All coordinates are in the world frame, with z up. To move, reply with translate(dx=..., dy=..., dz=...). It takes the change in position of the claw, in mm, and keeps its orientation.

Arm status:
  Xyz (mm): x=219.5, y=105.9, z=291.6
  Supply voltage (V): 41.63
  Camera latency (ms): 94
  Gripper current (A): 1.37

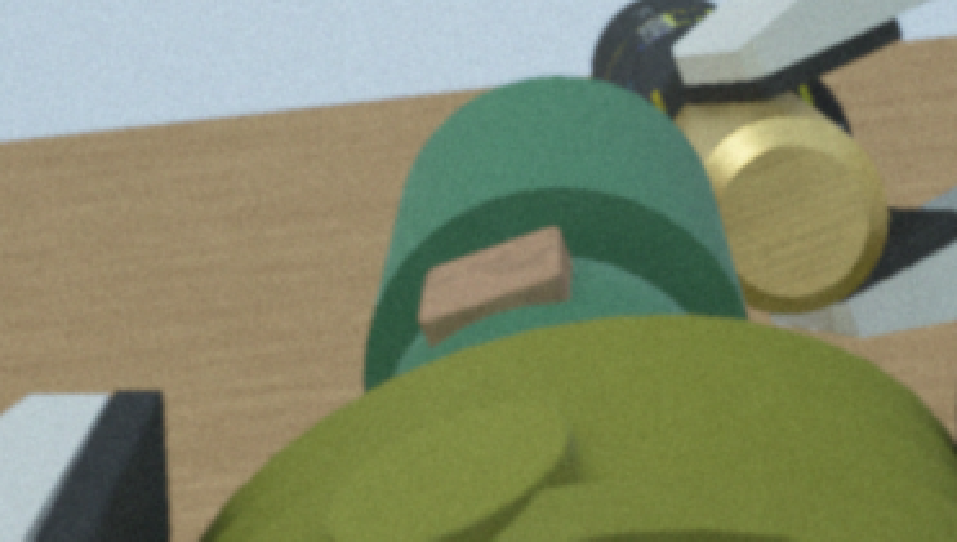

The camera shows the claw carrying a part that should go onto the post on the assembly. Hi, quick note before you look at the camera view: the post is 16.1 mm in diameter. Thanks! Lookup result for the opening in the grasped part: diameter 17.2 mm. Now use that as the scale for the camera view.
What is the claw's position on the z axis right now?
291.6 mm
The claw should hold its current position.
translate(dx=0.0, dy=0.0, dz=0.0)
